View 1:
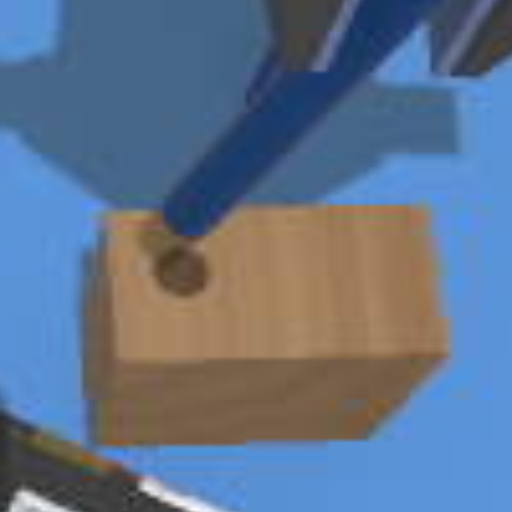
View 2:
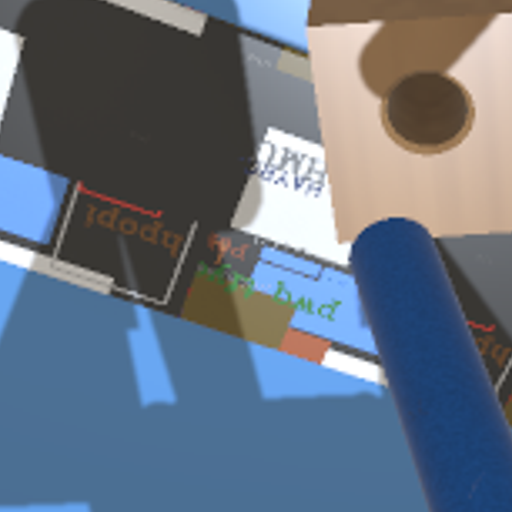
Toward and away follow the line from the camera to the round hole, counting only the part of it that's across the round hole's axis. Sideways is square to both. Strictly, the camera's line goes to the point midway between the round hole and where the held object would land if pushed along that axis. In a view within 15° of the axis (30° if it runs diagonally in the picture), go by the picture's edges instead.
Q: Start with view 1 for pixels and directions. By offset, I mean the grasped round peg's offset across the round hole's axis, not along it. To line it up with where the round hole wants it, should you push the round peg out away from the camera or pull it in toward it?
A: Push out
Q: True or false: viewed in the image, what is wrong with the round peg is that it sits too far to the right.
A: False
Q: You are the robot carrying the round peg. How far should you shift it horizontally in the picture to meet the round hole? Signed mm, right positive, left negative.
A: +2.5 mm
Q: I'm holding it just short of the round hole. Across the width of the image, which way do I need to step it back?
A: To the right.
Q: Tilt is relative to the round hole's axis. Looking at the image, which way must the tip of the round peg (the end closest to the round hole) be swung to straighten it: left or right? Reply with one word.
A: right
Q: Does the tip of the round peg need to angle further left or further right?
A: Further right
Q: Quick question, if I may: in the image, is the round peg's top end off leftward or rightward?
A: It is off 13° rightward.
